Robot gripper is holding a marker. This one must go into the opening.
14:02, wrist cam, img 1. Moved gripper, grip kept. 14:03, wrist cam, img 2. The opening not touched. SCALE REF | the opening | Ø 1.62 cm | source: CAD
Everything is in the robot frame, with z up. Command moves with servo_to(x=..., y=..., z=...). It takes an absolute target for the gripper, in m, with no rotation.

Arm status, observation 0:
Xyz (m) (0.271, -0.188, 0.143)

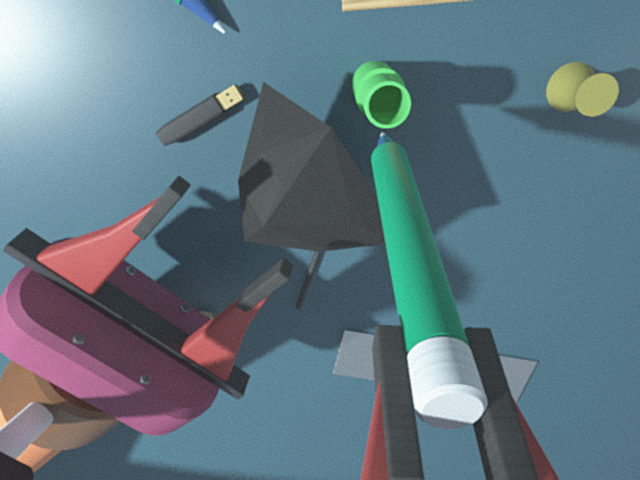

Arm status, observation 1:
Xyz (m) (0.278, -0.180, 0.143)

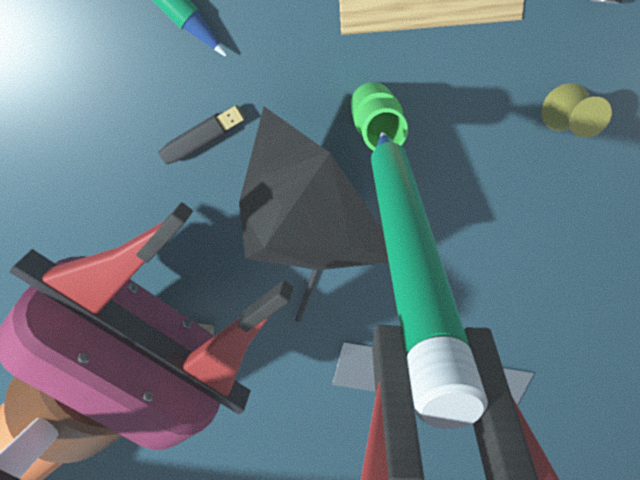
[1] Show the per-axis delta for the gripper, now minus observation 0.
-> (0.007, 0.008, 0.000)

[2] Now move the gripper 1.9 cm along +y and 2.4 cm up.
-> servo_to(x=0.278, y=-0.161, z=0.167)
